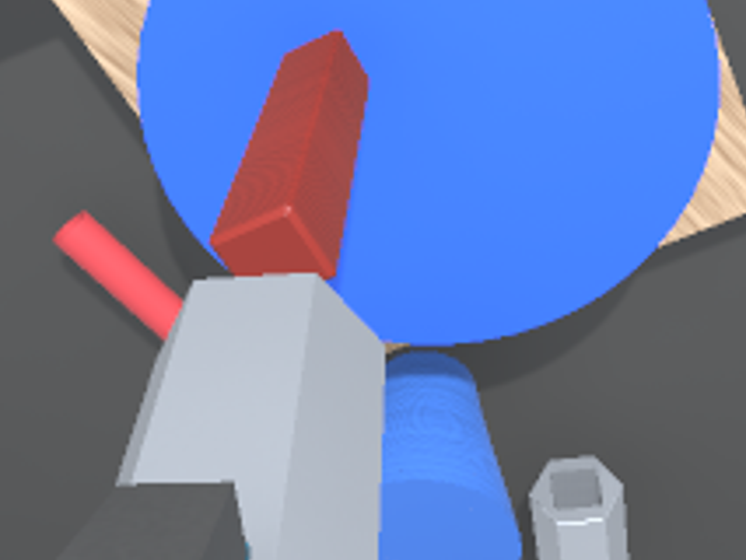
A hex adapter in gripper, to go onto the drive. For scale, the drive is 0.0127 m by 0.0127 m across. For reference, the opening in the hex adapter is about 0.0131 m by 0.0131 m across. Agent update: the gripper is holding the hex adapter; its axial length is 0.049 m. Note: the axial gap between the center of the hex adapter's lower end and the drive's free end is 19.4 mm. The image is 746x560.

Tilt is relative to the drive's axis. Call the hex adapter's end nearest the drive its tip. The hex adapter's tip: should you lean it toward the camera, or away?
away
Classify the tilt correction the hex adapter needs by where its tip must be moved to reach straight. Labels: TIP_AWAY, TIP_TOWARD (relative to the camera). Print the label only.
TIP_AWAY
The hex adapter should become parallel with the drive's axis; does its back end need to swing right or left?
left
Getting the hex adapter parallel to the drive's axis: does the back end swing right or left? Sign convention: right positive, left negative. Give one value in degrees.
-3
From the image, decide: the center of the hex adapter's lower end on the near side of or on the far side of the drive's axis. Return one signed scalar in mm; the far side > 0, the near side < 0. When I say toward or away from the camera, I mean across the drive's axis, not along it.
-2.4
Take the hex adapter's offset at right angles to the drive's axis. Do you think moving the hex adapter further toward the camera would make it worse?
Yes
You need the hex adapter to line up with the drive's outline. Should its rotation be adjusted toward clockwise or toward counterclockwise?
It should be adjusted toward clockwise.
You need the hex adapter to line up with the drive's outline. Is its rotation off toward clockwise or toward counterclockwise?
It's off toward counterclockwise.
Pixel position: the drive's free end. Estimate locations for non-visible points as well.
[271, 261]
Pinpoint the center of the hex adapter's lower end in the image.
[271, 351]
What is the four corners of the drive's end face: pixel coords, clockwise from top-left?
[213, 246], [286, 214], [328, 277], [258, 306]
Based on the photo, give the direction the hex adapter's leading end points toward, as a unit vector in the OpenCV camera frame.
[-0.05, -0.54, 0.84]
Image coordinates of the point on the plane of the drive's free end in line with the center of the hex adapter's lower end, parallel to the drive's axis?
[296, 252]
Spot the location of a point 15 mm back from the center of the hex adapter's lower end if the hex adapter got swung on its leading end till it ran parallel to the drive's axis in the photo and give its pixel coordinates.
[246, 452]
